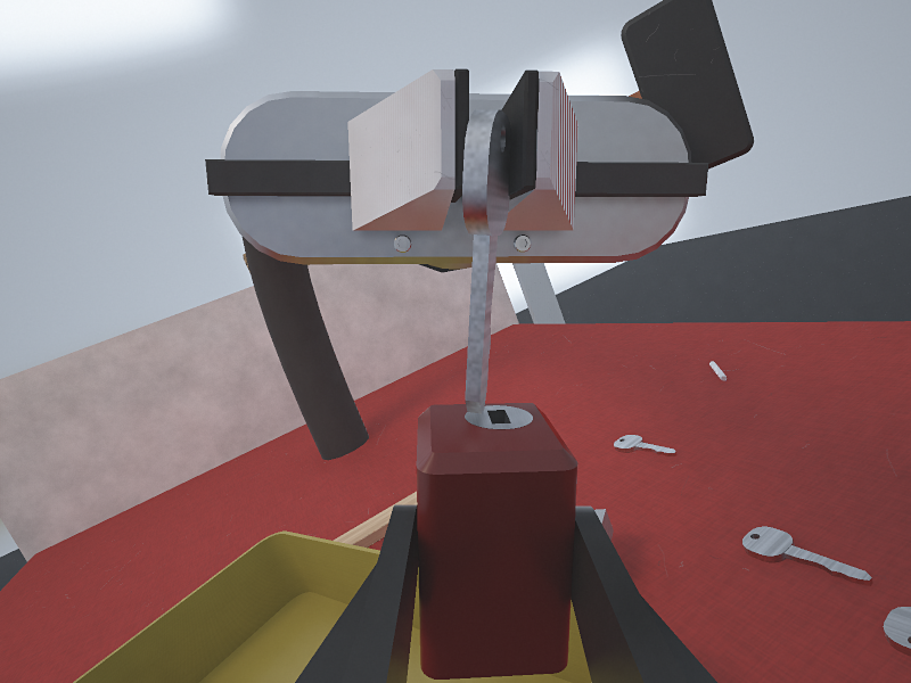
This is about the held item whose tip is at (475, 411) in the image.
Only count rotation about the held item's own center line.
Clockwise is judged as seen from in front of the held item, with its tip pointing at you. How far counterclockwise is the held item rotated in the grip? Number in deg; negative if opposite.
+19.7
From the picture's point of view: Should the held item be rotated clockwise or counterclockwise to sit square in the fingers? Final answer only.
counterclockwise
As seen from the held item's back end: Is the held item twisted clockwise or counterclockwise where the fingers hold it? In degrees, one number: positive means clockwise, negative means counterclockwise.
+19.7
